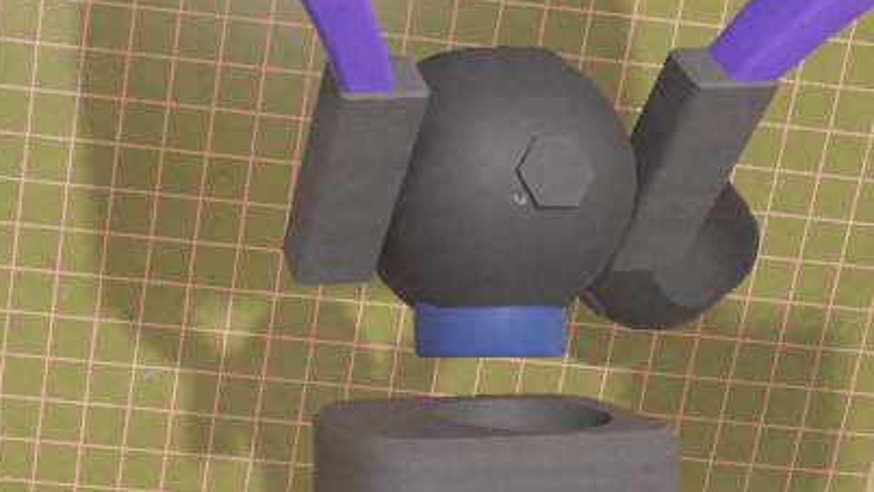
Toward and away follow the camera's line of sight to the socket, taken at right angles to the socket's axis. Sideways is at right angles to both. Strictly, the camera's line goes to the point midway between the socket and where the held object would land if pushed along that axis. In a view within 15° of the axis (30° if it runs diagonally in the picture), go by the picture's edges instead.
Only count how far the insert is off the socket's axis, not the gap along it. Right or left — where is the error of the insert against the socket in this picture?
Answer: Left
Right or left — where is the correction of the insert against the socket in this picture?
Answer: Right
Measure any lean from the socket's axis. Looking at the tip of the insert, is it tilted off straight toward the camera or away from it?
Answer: Toward
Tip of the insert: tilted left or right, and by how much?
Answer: Right by 2°
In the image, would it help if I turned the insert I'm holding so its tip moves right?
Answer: No
